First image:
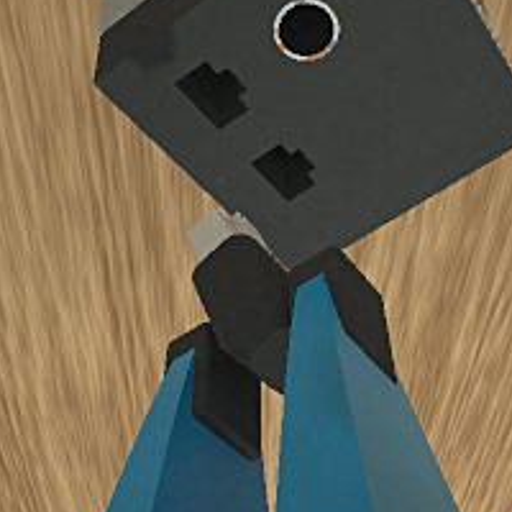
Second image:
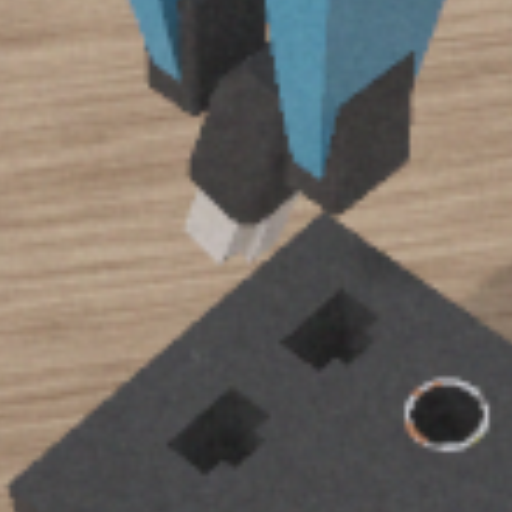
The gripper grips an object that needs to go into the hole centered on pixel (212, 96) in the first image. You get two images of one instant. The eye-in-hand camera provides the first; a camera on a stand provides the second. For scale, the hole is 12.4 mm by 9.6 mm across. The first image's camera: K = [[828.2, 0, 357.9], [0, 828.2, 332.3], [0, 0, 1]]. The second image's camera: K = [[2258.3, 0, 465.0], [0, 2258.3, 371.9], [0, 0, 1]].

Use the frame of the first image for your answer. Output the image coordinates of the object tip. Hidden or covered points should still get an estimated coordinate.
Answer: (223, 241)

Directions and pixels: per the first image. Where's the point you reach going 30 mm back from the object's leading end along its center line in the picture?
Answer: (271, 330)

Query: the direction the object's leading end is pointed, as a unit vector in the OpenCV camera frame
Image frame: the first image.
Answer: [-0.36, -0.51, 0.78]

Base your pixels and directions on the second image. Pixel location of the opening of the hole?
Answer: (330, 329)

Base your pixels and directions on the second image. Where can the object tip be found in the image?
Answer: (233, 222)

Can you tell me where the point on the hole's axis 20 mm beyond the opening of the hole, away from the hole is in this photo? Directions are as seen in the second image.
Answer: (323, 240)

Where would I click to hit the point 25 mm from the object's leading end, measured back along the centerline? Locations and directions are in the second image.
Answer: (274, 124)

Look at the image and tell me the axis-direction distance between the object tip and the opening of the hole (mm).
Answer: 27.5 mm

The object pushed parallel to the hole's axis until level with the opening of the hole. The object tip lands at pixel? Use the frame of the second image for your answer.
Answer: (248, 347)

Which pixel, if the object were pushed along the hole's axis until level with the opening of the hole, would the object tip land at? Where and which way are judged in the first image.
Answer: (219, 149)

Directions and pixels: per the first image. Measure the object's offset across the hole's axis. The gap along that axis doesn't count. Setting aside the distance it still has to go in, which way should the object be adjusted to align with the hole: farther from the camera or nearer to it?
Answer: Nearer

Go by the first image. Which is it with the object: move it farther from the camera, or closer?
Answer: Move it closer to the camera, 11.4 mm.

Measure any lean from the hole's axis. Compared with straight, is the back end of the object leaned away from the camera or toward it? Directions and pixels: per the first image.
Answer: Toward the camera

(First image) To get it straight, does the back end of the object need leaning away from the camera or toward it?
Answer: Away from the camera

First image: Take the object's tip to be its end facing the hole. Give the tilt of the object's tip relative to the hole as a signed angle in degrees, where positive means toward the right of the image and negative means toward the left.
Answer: -12°

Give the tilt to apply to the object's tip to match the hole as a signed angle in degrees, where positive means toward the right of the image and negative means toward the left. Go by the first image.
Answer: +12°
